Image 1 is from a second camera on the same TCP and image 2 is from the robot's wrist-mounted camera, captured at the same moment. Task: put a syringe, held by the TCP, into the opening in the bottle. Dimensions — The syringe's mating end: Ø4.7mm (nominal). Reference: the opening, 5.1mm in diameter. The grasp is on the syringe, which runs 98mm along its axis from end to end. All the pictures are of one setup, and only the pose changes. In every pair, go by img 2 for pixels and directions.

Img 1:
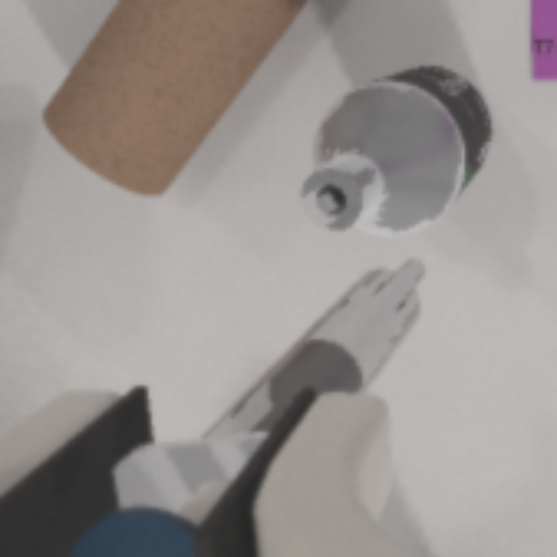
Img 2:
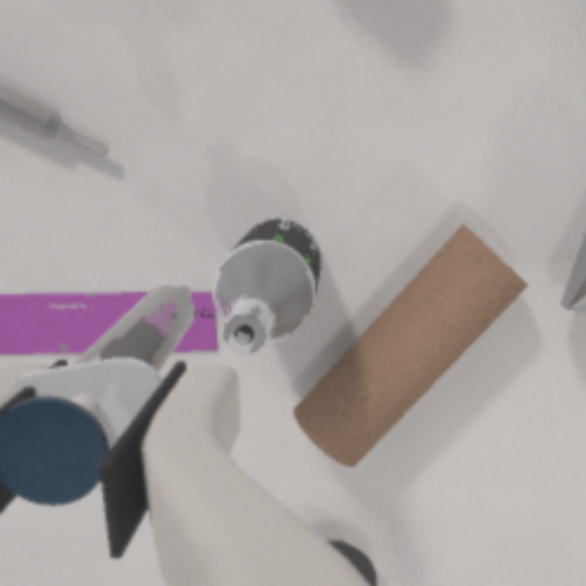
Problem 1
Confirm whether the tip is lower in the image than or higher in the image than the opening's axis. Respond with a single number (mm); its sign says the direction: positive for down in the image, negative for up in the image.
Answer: -10.7
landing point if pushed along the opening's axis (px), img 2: (184, 291)
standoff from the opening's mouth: 2.1 mm

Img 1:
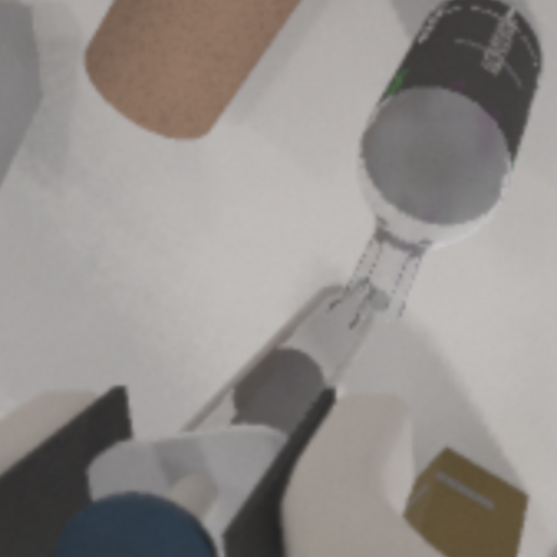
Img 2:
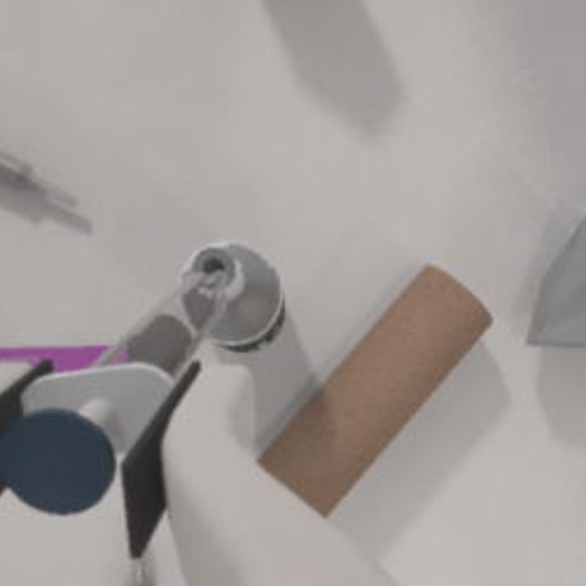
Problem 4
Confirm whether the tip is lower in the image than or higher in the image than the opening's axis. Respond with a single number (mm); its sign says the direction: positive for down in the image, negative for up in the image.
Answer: +2.3
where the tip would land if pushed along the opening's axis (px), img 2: (219, 278)
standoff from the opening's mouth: 0.8 mm

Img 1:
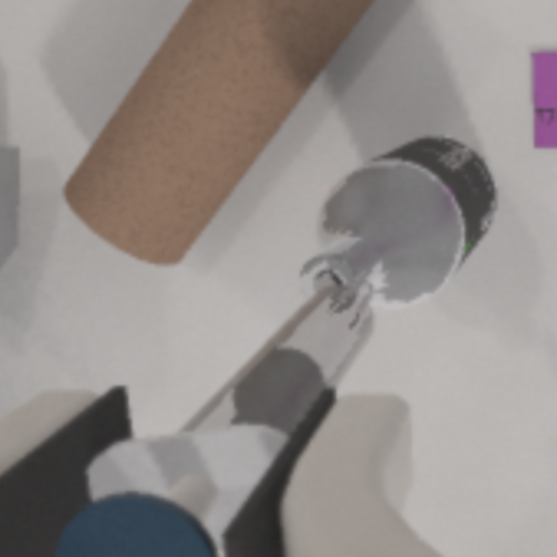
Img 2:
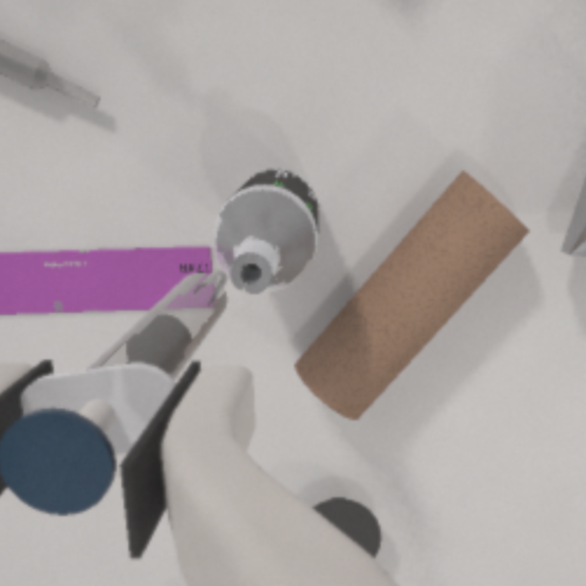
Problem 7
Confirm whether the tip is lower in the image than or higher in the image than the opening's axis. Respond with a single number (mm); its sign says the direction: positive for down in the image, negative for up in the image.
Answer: +0.1
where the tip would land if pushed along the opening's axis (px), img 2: (221, 274)
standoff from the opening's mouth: 3.7 mm
